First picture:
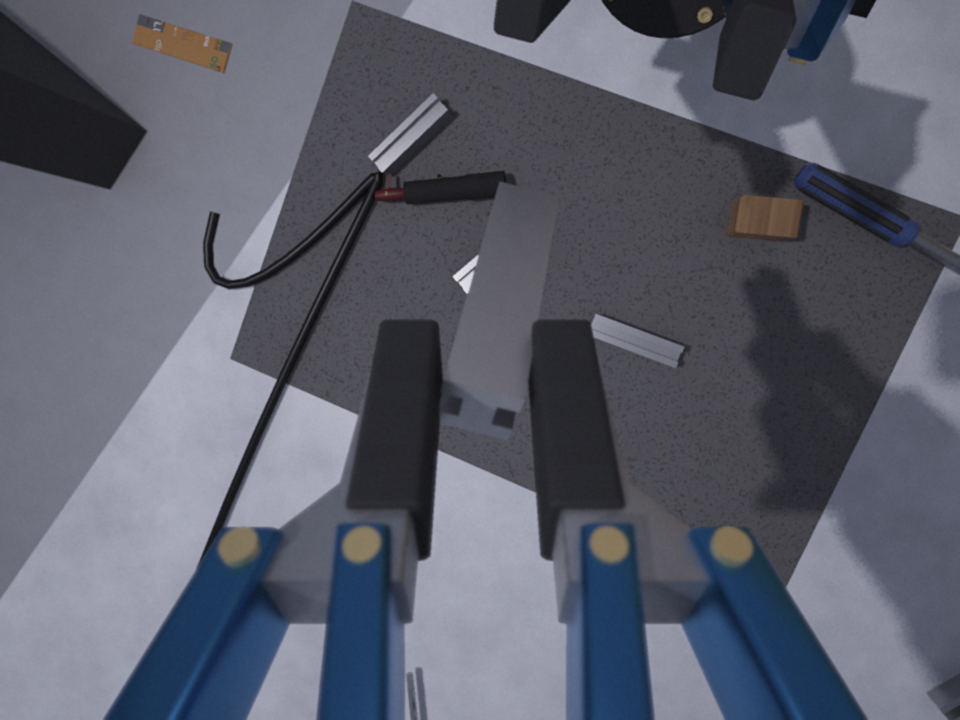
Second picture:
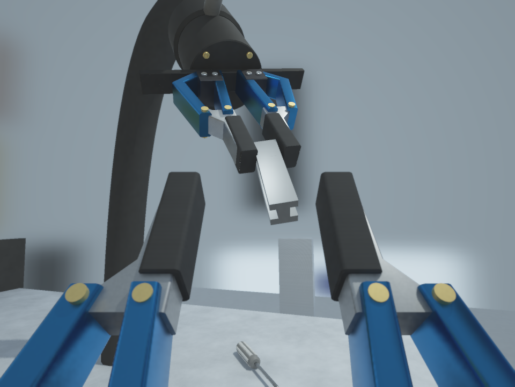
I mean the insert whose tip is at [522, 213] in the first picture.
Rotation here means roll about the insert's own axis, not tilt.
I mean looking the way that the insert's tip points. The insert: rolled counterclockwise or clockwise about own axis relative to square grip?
clockwise
